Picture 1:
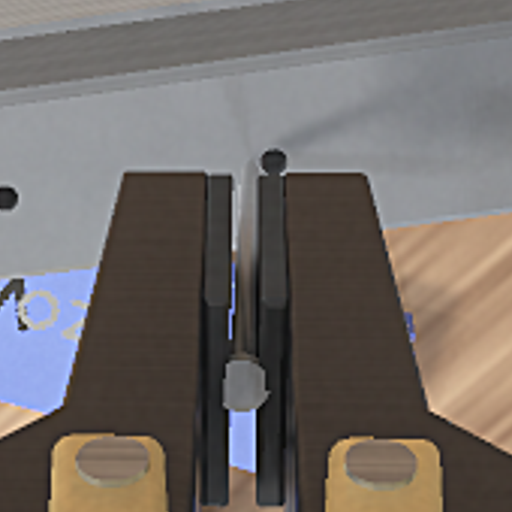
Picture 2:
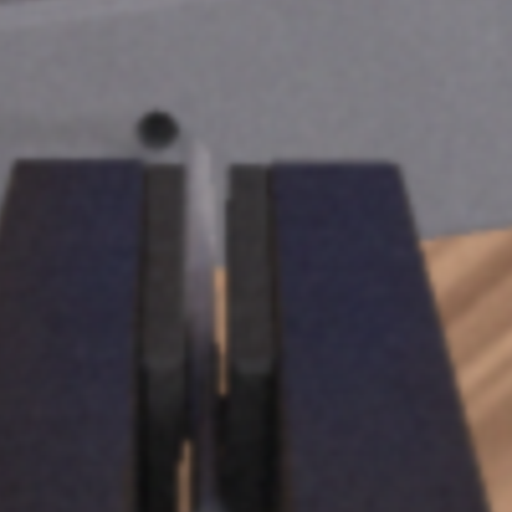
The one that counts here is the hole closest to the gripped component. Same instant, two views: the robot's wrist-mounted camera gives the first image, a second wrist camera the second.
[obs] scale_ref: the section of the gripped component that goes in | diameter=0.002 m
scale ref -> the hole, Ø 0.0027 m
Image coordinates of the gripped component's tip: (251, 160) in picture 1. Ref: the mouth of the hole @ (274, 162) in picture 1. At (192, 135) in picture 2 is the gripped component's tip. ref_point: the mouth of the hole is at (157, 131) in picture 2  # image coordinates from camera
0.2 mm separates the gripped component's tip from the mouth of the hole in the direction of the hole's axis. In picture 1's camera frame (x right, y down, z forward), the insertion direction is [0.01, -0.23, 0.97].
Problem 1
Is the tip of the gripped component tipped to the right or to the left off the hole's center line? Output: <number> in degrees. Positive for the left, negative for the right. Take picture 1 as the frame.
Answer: -1
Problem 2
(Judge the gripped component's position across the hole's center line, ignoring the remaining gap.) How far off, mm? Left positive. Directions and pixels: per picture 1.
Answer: 2 mm
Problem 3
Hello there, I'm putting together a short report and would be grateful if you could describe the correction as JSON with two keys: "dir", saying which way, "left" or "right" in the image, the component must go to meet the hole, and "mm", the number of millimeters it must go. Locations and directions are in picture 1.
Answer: {"dir": "right", "mm": 2}
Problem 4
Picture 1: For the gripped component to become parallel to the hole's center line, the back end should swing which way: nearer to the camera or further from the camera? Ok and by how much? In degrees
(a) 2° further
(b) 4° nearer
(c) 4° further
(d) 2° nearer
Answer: a
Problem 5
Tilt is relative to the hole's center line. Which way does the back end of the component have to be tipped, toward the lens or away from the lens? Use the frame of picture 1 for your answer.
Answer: Away from the lens
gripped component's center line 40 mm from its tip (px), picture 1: (241, 374)
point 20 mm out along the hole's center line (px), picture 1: (275, 261)
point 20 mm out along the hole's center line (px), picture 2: (154, 300)
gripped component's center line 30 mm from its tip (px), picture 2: (203, 420)
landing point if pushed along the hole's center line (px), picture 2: (192, 134)
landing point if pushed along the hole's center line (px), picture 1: (251, 159)
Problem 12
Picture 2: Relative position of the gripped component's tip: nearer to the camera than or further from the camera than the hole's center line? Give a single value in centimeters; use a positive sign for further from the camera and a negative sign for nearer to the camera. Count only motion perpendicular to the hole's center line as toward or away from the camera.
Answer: 0.0
